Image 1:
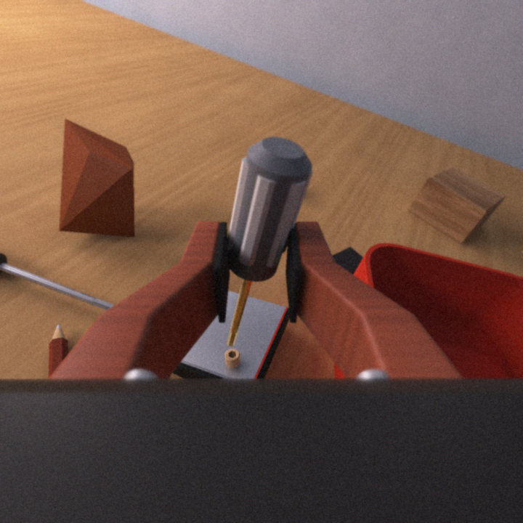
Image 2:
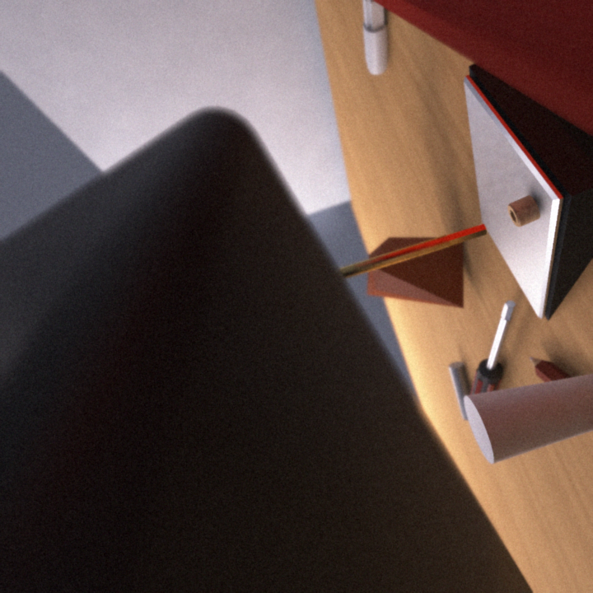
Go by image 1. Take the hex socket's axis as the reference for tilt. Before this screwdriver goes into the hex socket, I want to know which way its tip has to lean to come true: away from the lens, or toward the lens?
Toward the lens
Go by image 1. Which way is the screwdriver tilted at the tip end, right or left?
Left
